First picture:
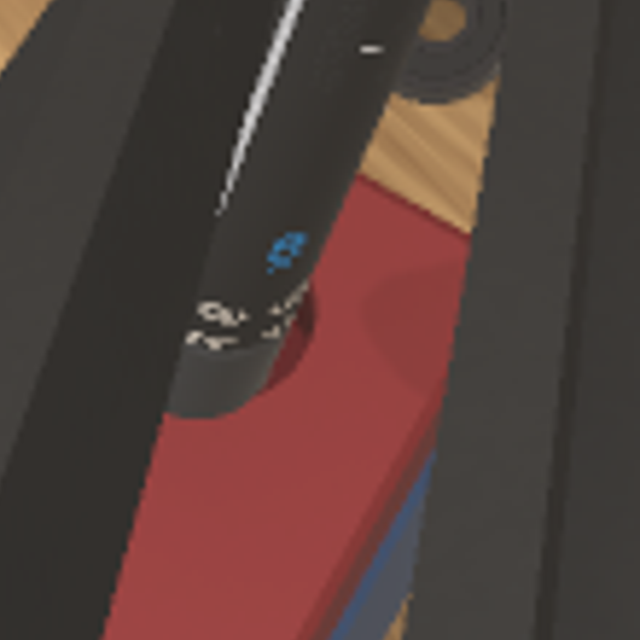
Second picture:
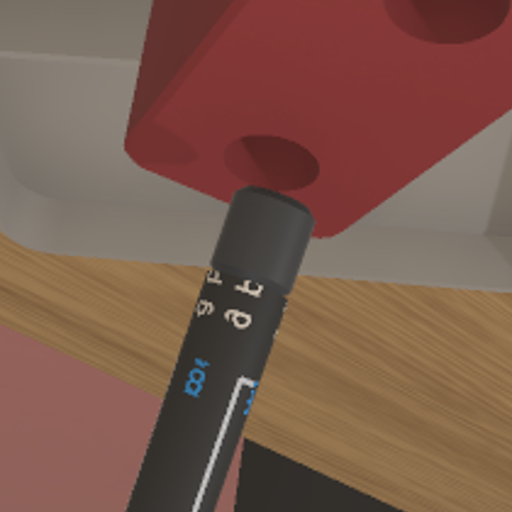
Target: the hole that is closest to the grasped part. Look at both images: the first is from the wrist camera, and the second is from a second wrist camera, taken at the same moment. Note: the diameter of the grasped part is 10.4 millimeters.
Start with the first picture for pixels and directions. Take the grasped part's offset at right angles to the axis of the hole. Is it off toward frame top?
No
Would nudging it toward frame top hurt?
No
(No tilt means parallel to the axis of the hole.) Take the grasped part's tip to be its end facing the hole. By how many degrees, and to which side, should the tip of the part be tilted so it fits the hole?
11° to the right
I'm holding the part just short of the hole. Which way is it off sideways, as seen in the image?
Left.
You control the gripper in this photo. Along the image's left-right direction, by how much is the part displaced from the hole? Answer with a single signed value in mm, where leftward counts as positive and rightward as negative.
+1.8 mm
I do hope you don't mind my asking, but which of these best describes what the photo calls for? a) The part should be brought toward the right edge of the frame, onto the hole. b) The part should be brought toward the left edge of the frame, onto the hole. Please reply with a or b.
a
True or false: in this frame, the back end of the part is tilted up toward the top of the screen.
True
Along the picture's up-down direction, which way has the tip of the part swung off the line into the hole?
Downward
